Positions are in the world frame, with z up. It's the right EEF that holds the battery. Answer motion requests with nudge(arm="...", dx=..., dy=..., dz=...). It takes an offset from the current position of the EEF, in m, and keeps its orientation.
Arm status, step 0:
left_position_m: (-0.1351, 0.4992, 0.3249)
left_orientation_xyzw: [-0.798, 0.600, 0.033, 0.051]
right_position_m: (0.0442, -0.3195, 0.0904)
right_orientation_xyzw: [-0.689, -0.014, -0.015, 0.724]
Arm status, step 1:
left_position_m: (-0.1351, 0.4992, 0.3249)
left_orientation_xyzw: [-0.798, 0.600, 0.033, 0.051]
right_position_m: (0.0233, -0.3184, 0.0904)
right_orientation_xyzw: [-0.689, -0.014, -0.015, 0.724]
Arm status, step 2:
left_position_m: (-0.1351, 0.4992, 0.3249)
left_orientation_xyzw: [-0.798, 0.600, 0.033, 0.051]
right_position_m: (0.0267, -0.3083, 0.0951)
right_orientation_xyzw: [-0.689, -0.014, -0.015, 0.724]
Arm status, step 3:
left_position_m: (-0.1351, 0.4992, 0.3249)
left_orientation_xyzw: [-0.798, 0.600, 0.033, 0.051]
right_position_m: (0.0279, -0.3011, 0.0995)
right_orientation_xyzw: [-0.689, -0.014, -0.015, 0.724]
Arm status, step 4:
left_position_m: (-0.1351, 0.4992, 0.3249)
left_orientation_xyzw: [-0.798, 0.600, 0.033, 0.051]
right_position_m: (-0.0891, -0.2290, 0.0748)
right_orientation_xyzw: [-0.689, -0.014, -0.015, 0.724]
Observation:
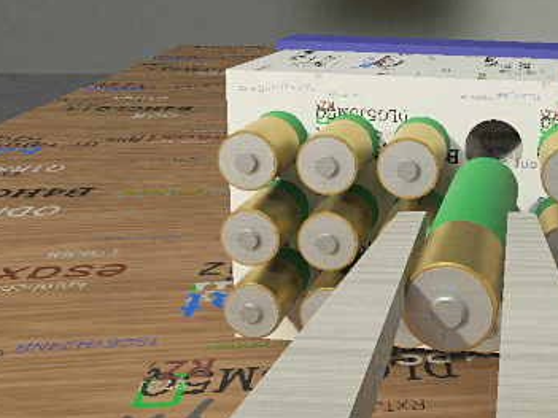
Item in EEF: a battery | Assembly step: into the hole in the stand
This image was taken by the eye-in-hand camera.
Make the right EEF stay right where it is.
nudge(arm="right", dx=0.0000, dy=0.0000, dz=0.0000)
